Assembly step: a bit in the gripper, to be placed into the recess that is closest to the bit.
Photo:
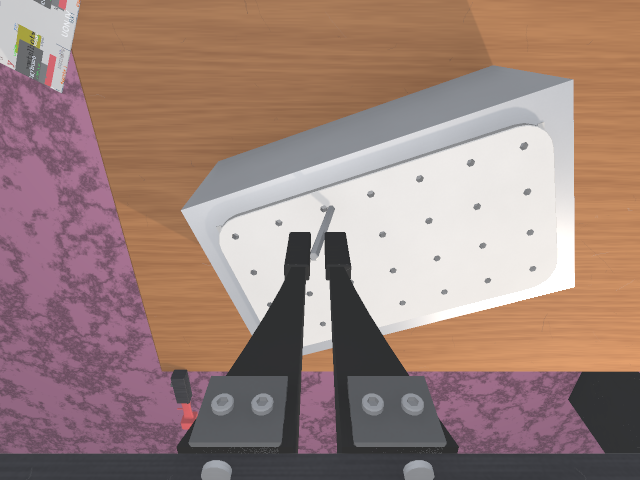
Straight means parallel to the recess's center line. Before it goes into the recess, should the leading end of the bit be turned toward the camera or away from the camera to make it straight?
toward
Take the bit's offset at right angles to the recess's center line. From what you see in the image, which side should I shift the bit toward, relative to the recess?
The left
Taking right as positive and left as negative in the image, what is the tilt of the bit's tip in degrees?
10°
